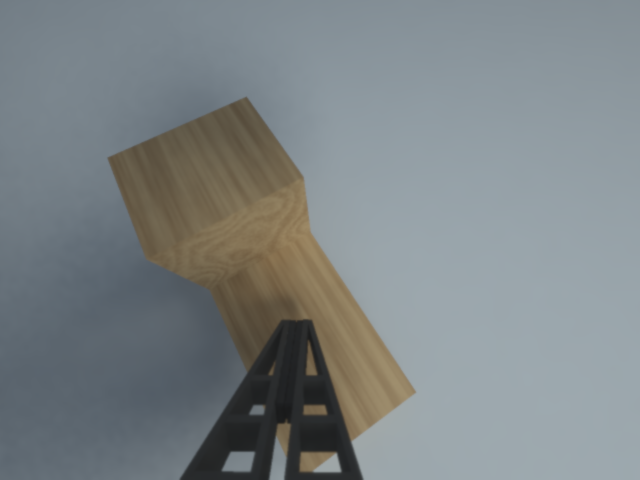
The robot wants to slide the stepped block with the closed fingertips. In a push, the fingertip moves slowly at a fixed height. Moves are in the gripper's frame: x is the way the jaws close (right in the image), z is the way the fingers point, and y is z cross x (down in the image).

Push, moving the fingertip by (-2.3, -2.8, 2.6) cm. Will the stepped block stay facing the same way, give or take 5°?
Yes.

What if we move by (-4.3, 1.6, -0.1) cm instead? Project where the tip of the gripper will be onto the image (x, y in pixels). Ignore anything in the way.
(186, 364)

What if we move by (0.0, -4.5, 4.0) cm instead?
(300, 183)
